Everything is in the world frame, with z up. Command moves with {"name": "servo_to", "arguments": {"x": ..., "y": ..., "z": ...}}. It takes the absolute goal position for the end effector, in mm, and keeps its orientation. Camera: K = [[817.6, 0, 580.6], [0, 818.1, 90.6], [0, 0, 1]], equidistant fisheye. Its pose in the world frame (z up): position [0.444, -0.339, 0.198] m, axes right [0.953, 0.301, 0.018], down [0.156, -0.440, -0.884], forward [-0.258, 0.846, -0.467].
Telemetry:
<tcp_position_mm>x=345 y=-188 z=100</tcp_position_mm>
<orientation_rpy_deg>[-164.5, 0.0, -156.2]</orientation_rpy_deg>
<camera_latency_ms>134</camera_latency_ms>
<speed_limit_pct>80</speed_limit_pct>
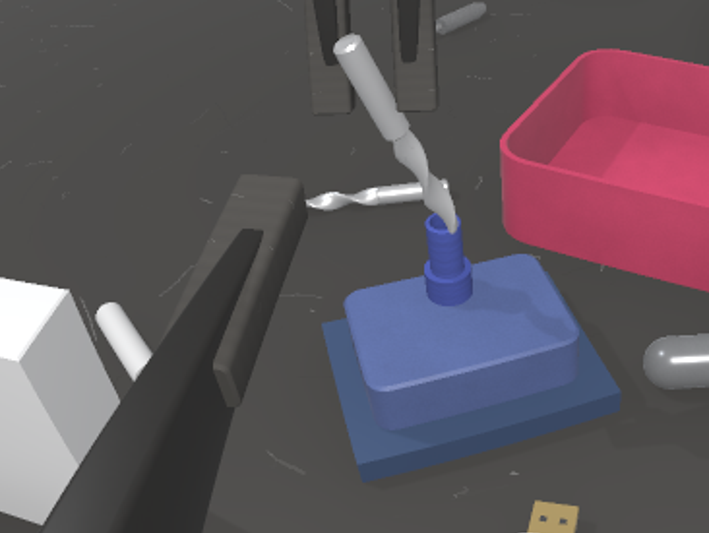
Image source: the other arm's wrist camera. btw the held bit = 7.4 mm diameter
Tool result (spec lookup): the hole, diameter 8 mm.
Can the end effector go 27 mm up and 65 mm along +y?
{"name": "servo_to", "arguments": {"x": 345, "y": -123, "z": 127}}

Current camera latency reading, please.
134 ms

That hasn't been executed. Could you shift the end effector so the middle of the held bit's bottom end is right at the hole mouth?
{"name": "servo_to", "arguments": {"x": 340, "y": -185, "z": 98}}
